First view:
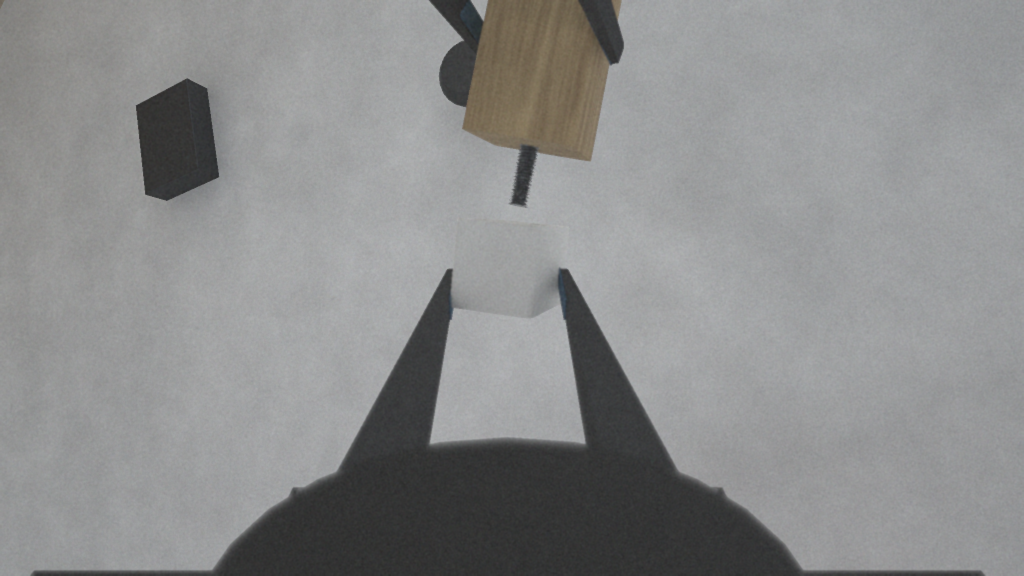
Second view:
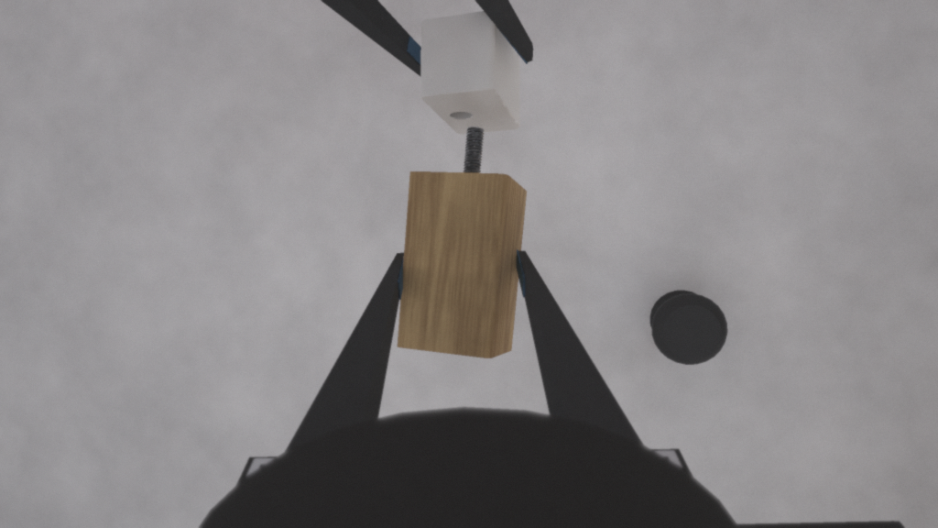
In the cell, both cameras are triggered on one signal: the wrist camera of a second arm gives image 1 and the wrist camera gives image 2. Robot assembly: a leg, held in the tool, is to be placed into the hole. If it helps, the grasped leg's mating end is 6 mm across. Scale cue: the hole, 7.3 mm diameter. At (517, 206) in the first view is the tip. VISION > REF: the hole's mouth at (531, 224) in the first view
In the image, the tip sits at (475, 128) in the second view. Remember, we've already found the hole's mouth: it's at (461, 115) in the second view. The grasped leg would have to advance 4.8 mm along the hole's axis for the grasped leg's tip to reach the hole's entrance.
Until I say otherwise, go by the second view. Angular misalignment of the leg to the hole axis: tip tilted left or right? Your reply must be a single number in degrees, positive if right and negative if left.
4
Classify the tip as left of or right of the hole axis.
right
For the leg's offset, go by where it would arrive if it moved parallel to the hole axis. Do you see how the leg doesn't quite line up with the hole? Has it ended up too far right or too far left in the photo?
It's ended up too far right.
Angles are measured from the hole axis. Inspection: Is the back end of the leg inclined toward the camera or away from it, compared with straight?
The back end is inclined 3° away from the camera.
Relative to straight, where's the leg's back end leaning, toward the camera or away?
It's leaning away from the camera.
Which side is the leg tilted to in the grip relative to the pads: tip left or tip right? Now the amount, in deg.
6° right
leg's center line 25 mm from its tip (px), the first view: (534, 120)
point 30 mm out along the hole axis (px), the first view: (542, 119)
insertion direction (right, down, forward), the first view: [-0.09, 0.99, 0.11]
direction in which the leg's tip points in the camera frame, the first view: [-0.19, 0.98, 0.10]
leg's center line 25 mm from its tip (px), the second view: (469, 204)
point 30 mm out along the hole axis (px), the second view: (460, 204)
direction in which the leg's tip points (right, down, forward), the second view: [0.09, -1.00, 0.05]
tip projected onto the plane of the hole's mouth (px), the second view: (475, 114)
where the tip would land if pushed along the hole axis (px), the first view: (516, 222)
